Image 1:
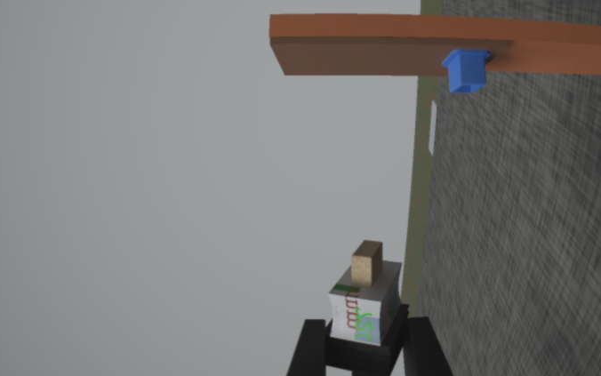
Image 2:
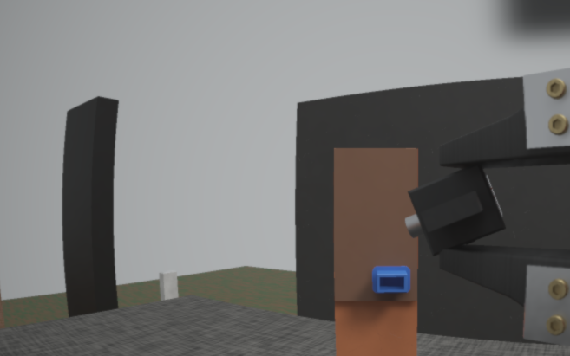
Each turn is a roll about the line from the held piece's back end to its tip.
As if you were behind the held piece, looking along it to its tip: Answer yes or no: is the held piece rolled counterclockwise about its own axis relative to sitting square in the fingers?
Yes
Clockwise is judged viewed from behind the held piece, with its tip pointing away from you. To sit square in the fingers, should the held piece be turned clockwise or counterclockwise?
Clockwise
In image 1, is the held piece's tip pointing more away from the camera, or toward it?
Toward
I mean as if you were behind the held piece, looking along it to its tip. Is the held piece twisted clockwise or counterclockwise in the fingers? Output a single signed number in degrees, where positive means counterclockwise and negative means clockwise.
21
